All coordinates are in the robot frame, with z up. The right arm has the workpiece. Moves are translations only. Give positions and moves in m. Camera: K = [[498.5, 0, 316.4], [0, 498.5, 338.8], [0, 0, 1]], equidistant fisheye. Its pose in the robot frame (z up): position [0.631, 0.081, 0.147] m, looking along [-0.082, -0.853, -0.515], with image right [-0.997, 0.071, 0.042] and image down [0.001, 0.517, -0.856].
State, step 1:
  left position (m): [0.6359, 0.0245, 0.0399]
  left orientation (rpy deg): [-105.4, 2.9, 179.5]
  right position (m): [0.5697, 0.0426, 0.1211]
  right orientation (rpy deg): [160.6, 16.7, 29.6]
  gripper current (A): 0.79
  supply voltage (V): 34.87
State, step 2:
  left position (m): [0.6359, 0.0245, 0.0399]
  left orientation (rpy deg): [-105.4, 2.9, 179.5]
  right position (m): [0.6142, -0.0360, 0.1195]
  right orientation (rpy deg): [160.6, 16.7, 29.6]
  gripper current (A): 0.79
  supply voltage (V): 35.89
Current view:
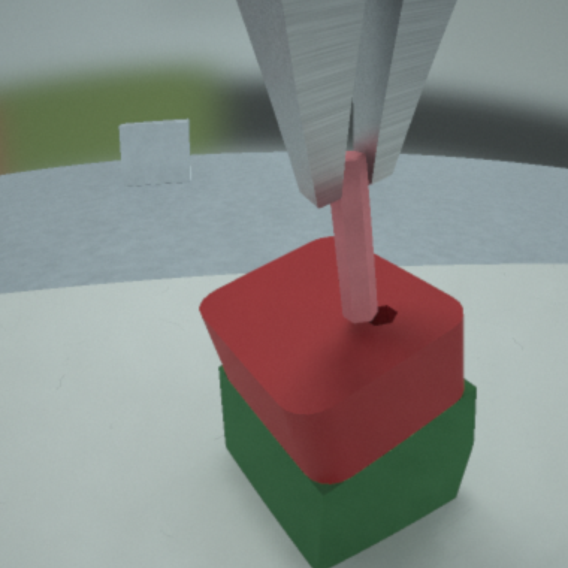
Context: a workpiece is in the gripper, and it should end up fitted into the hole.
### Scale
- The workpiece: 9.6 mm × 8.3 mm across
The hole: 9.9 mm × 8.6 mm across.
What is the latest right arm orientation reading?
[160.6, 16.7, 29.6]
